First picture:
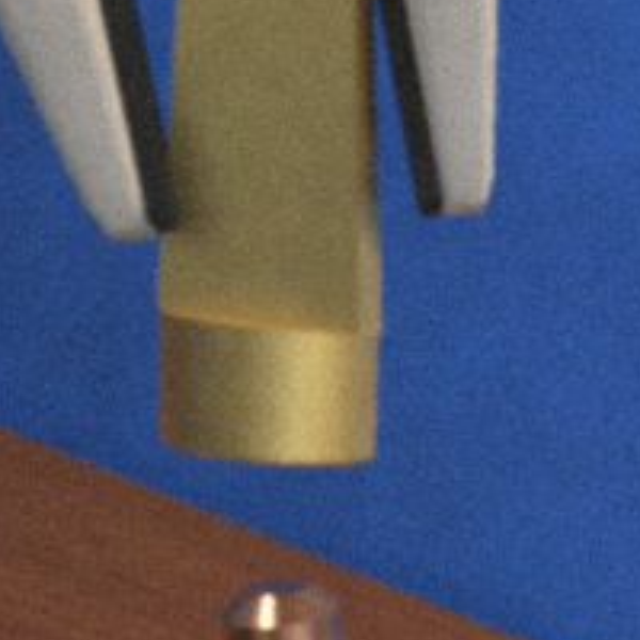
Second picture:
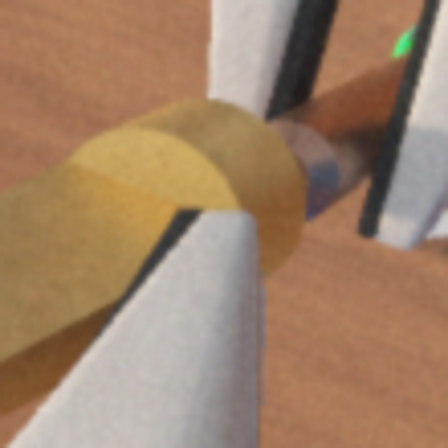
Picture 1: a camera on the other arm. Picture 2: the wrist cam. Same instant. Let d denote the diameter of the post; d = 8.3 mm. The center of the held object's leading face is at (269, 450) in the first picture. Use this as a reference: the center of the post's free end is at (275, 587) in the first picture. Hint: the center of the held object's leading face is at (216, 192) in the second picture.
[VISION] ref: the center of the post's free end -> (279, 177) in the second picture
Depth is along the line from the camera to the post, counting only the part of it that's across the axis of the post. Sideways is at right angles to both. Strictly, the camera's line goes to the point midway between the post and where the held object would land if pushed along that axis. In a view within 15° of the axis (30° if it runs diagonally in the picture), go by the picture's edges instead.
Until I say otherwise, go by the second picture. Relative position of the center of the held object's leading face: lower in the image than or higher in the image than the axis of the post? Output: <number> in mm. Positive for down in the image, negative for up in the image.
-1.5
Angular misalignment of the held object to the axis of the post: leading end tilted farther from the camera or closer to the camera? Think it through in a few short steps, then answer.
If it were straight, the held object would be seen about 22° from end-on
It's seen about 33° from end-on
Its back end leans 33 - 22 = 11° farther from the camera, so its leading end points closer to the camera
Answer: Closer
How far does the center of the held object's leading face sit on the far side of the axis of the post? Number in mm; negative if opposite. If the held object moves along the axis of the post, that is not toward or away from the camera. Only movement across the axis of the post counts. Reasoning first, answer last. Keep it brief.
The second picture: leading end at (216, 192), post at (279, 177)
The first picture: leading end at (269, 450), post at (275, 587)
Let g be the gap along the axis, d the offset away from the second picture's camera, and s the offset downward in the second picture
s ≈ -1.5 mm
In the second picture it looks 4.3 mm out along the axis: 0.36 g + 0.93 d + 0.01 s = 4.3
In the first picture it looks 10.2 mm out along the axis: 0.96 g + 0.13 d + 0.25 s = 10.2
Solving: g = 11.0 mm, d = 0.4 mm
Answer: 0.4
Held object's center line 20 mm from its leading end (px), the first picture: (275, 173)
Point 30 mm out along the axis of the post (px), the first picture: (209, 184)
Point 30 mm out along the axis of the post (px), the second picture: (134, 266)
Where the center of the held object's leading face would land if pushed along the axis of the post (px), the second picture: (264, 164)
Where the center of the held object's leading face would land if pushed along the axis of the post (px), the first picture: (291, 590)
